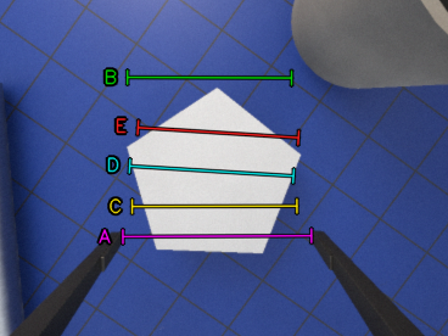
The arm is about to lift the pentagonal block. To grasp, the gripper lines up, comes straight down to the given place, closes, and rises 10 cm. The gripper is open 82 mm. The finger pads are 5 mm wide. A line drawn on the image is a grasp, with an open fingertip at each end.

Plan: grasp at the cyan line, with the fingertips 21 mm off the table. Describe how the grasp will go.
It's held firmly, and lifts cleanly.
